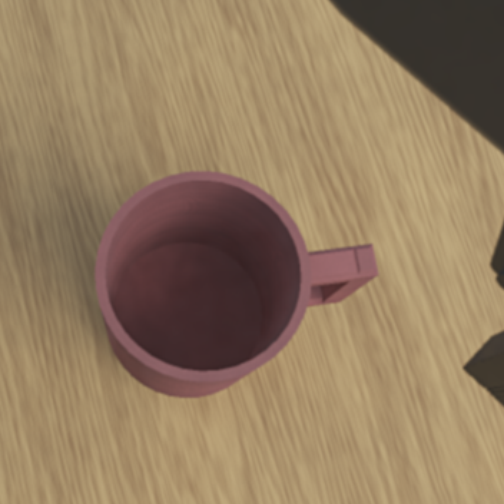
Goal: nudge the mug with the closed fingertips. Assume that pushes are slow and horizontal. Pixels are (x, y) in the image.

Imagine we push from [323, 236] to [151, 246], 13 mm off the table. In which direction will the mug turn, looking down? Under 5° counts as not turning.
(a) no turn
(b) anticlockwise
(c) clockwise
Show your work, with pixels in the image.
In the image, it goes mostly left.
The center of mass is at [207, 298]. Projected to the push's height, it's at [202, 309].
The push's line passes above the center of mass.
Pushing left, above the center of mass, turns it counterclockwise.
Answer: b
